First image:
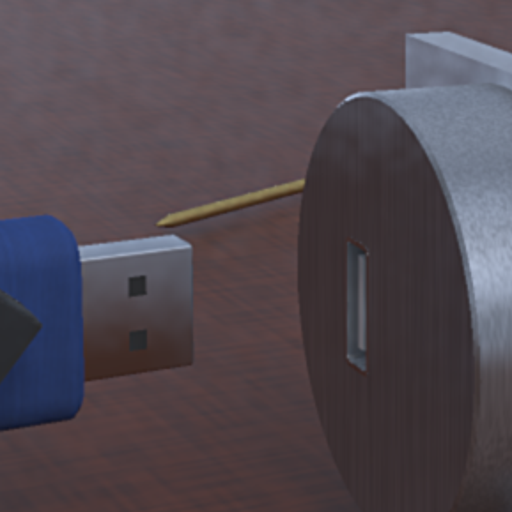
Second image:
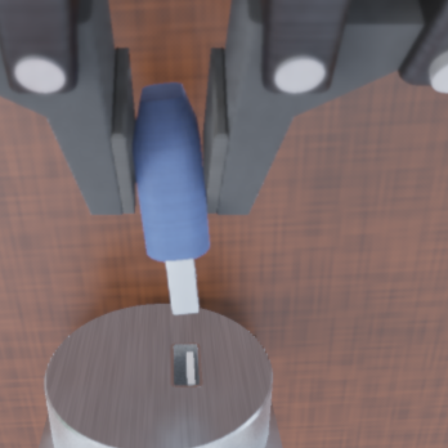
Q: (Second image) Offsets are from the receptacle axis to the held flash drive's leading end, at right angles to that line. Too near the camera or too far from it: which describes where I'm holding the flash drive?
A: Too near the camera.

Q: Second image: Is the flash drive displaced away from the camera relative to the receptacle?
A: No

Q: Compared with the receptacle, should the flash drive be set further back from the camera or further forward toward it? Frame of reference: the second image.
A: Further back

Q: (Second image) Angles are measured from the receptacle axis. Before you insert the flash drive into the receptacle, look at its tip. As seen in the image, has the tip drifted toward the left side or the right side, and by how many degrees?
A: The right side, 5 degrees
